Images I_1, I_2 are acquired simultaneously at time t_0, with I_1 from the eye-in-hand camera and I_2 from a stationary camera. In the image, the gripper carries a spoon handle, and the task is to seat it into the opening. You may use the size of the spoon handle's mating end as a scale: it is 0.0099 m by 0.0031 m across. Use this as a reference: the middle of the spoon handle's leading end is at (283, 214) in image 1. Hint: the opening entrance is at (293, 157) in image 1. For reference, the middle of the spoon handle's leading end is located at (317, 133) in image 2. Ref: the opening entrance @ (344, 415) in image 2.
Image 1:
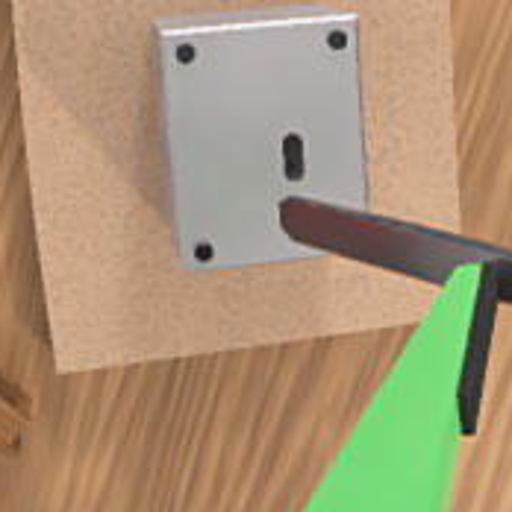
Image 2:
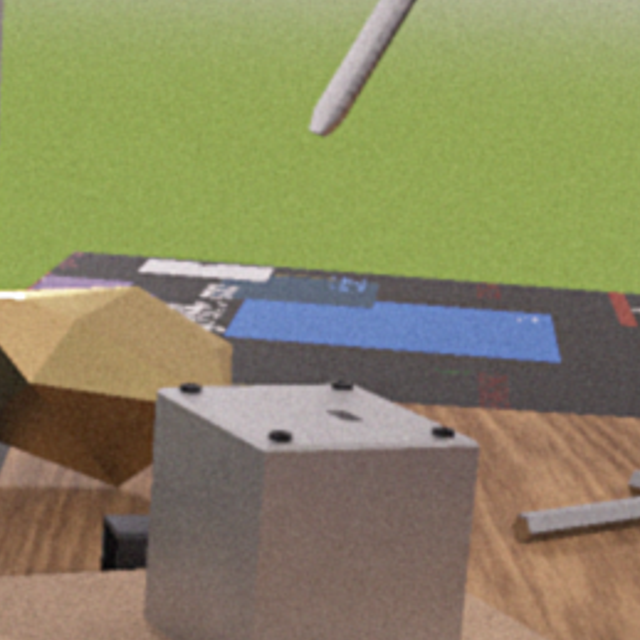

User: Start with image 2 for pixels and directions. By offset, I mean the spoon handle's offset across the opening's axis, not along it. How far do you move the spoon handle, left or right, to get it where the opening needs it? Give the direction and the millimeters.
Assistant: 9.9 mm right

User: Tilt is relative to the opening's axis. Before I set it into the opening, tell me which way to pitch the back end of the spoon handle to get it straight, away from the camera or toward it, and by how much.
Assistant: Toward the camera by 11.0°

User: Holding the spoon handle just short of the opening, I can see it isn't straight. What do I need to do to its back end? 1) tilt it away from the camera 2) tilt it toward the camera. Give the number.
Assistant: 2

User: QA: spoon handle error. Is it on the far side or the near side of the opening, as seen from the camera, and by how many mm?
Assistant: Near side, 5.1 mm

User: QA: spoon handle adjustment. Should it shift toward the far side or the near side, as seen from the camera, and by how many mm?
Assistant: Far side, 5.1 mm
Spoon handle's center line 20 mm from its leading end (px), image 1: (351, 233)
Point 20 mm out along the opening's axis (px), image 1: (307, 172)
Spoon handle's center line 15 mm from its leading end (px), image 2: (357, 67)
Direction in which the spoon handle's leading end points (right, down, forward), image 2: [-0.52, 0.85, 0.11]
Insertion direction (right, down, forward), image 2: [-0.06, 0.96, 0.27]
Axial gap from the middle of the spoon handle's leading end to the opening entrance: 56.9 mm
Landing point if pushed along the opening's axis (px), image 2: (296, 417)
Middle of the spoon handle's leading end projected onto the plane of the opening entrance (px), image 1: (247, 163)
